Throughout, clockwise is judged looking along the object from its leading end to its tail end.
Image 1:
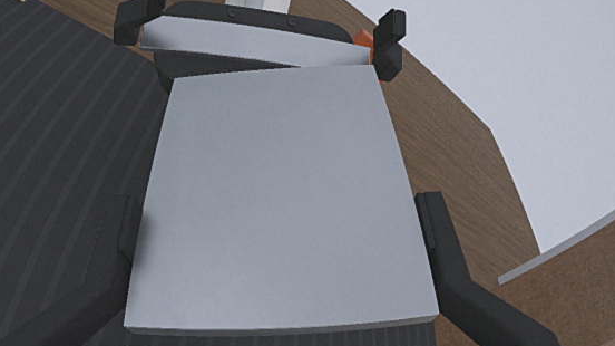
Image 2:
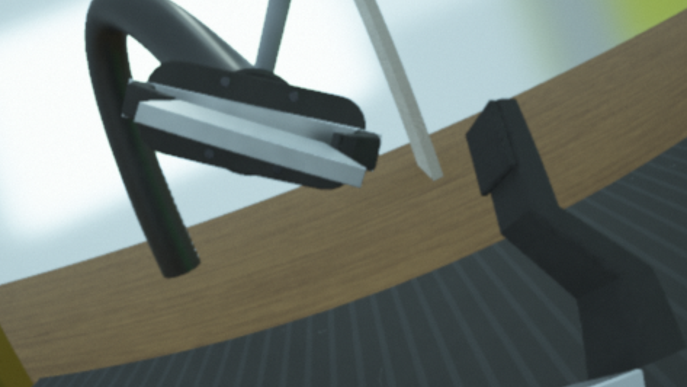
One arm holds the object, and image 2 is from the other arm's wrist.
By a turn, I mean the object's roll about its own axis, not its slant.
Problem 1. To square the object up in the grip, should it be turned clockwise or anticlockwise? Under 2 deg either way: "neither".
Anticlockwise
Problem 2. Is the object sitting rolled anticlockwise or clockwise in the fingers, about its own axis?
Clockwise
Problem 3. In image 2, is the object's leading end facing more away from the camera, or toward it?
Toward
